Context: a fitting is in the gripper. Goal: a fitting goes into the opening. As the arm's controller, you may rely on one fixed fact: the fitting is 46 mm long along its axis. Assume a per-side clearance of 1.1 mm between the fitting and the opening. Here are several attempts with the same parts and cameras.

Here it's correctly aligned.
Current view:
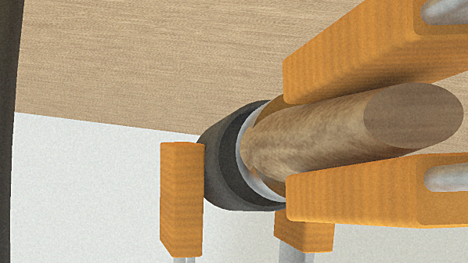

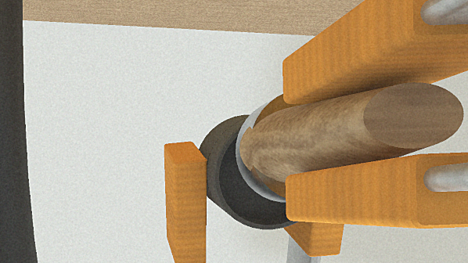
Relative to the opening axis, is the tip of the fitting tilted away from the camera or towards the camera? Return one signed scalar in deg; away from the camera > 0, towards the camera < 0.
0
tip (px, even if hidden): (285, 151)
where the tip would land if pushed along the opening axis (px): (279, 150)
